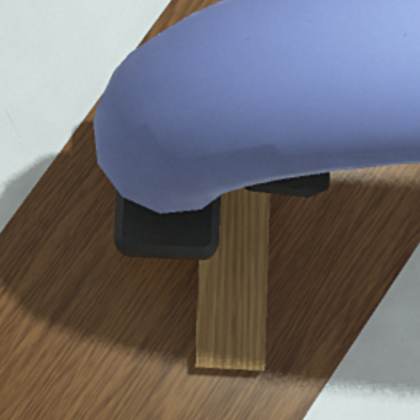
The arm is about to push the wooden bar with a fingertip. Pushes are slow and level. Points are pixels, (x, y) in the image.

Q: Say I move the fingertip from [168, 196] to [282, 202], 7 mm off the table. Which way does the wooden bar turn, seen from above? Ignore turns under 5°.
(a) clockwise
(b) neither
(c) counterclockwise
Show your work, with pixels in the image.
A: In the image, it goes mostly right.
The center of mass is at [232, 267].
The push's line passes above the center of mass.
Pushing right, above the center of mass, turns it clockwise.
Answer: a
